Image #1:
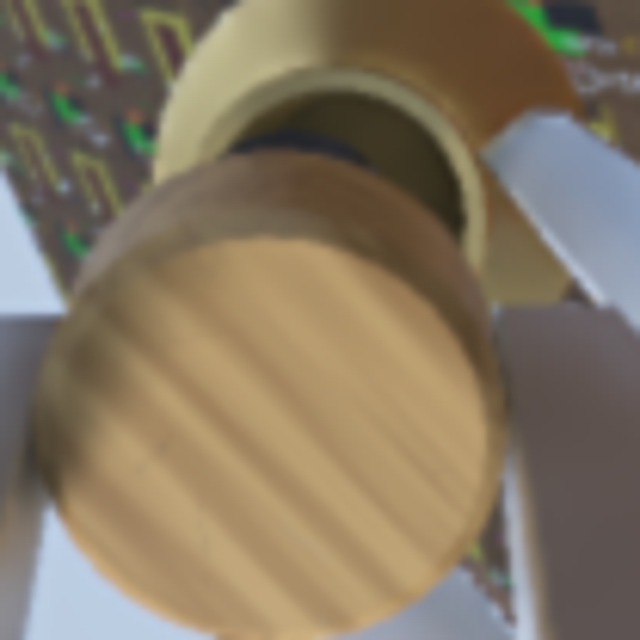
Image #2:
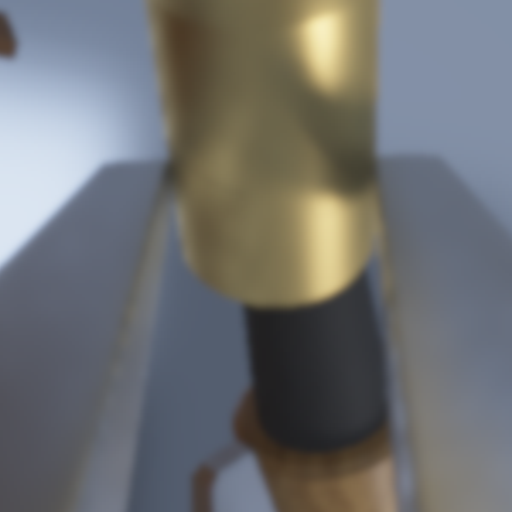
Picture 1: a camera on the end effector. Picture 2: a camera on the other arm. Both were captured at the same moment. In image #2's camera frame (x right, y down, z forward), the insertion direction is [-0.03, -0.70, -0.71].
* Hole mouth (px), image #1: (335, 222)
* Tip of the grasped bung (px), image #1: (292, 237)
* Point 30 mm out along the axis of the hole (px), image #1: (293, 266)
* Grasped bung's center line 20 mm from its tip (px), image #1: (279, 362)
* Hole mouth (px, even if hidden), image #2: (278, 235)
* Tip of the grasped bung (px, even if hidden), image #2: (301, 262)
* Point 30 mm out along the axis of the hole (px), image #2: (290, 419)
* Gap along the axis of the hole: 0.47 cm
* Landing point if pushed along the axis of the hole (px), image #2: (299, 228)
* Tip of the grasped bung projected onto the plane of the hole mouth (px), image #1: (298, 231)
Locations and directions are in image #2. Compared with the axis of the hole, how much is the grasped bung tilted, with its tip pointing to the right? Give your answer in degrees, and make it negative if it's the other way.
-6
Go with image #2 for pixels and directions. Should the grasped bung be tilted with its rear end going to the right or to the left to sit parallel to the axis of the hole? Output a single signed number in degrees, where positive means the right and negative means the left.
-6
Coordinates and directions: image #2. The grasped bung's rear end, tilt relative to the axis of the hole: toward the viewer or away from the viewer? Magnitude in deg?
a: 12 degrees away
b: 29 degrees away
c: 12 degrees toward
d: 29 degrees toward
c
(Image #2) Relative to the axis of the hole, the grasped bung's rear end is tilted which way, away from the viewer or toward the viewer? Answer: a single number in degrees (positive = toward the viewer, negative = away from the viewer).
12
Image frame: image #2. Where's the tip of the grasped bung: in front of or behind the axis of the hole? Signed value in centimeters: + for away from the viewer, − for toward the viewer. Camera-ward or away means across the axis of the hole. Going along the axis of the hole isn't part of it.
0.08
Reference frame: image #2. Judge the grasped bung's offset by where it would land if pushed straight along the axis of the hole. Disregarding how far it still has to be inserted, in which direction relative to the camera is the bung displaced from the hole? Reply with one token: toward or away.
away
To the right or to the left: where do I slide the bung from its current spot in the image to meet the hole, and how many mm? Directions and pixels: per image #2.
To the left, 2.1 mm
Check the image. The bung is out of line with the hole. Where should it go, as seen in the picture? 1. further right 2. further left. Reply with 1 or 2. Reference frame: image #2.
2
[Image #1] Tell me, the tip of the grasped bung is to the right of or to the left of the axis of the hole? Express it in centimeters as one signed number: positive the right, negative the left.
-0.21
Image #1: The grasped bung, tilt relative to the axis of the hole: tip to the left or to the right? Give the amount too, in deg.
3 degrees left
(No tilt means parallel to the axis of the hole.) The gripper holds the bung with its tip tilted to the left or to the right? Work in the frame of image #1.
The tip is tilted to the left.
